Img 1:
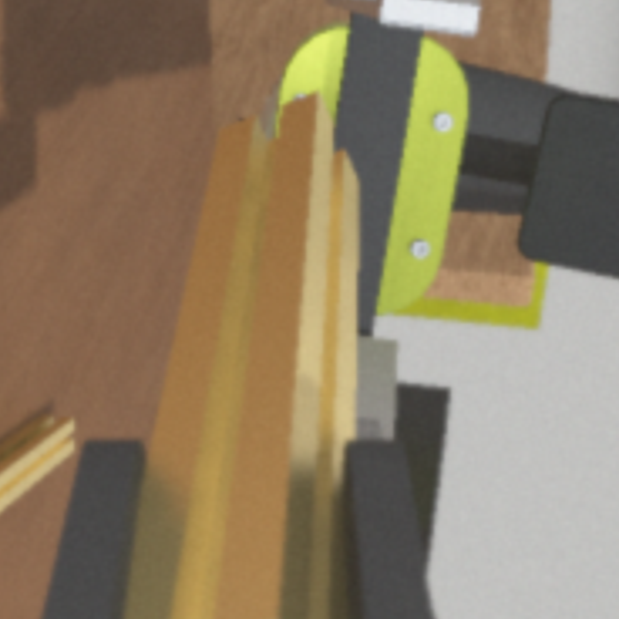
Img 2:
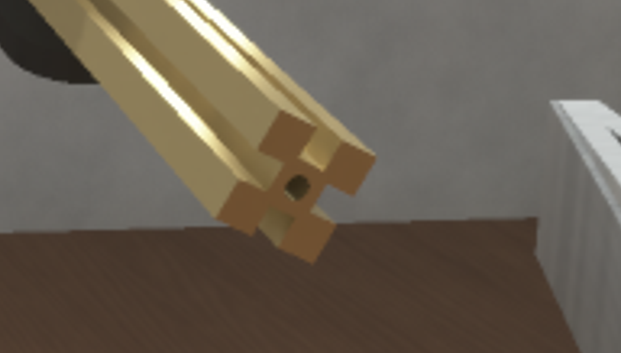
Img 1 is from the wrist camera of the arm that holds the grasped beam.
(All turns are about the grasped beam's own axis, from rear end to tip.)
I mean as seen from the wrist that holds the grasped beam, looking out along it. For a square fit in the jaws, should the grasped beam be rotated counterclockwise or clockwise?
Clockwise

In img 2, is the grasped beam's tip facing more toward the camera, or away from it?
Toward

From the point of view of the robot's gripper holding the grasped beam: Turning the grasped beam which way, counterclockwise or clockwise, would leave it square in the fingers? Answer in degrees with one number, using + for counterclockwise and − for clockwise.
-24
